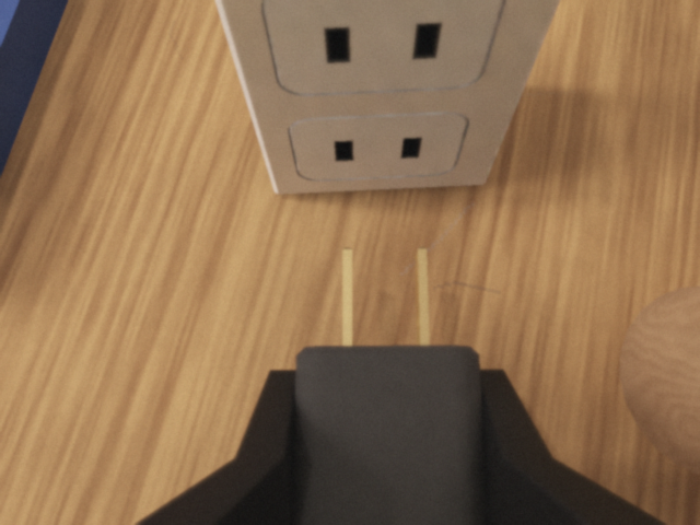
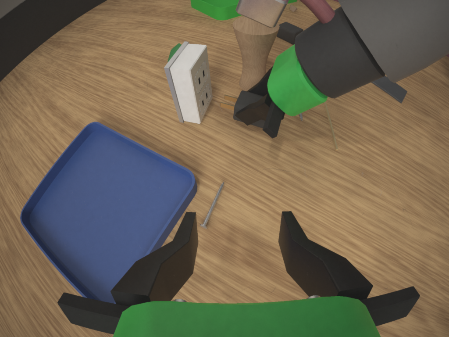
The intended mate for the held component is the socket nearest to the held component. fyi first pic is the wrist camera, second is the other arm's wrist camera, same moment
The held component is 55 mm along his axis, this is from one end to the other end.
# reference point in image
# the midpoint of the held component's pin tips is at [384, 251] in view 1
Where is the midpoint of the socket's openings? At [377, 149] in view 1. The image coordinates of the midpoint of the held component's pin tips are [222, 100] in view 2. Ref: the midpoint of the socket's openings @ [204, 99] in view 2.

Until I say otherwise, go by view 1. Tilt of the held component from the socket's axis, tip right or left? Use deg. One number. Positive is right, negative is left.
2.7
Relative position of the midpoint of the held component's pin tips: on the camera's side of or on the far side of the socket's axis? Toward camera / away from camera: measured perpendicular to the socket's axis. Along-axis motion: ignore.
camera's side
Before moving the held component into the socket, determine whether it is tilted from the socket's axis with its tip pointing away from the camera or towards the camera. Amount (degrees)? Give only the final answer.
towards, 4.8°
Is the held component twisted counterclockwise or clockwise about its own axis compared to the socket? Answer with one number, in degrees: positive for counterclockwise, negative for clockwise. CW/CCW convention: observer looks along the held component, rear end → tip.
-0.2
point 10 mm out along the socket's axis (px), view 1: [380, 198]
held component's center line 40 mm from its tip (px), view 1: [387, 492]
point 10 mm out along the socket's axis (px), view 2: [213, 100]
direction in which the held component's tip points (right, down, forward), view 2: [-0.94, -0.31, 0.12]
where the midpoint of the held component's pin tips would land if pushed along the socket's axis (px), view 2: [204, 97]
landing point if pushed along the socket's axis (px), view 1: [377, 142]
